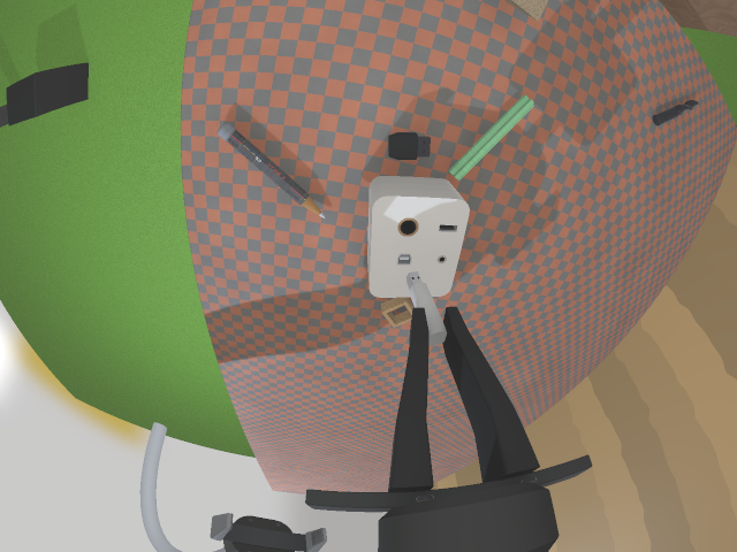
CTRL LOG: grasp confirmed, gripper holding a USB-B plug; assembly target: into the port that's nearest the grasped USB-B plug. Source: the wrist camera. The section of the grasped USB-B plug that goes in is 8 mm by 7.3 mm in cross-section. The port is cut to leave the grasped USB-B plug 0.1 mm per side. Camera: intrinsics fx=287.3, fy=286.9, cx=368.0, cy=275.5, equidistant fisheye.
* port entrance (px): [404, 259]
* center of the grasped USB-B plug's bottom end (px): [412, 276]
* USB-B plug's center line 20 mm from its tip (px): [422, 299]
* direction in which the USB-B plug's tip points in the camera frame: [-0.17, -0.67, 0.72]
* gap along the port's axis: 18.3 mm
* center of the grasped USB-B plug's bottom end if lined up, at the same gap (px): [408, 275]
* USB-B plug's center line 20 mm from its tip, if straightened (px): [418, 297]

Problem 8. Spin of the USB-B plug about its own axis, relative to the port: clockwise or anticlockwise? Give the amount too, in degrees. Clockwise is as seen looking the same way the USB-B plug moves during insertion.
Hard to tell from this view: somewhere between 8° clockwise and 20° anticlockwise. A closer look or another angle would help.

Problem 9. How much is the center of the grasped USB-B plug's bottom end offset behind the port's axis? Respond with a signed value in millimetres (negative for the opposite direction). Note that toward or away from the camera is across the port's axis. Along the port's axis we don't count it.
0.9

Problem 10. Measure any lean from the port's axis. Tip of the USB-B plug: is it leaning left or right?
Left.

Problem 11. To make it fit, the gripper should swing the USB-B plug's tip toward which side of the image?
Right

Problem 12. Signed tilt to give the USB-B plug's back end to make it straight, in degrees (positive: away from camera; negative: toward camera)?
-7°

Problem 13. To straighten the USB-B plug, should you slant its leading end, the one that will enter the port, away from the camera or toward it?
away
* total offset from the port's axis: 2.6 mm
